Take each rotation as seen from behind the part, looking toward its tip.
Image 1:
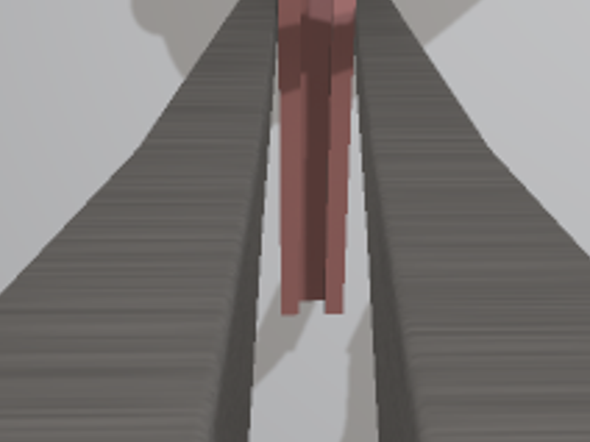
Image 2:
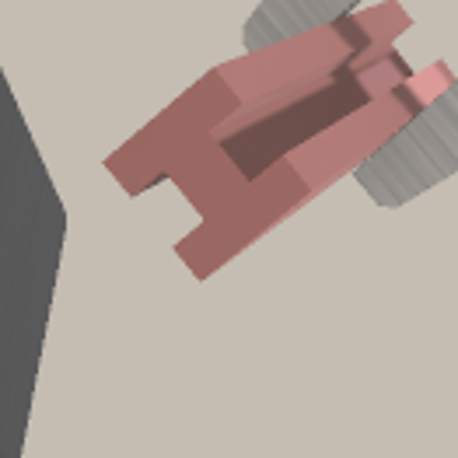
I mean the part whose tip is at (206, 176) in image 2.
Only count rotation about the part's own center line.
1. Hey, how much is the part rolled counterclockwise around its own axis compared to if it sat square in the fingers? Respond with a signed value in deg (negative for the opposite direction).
2
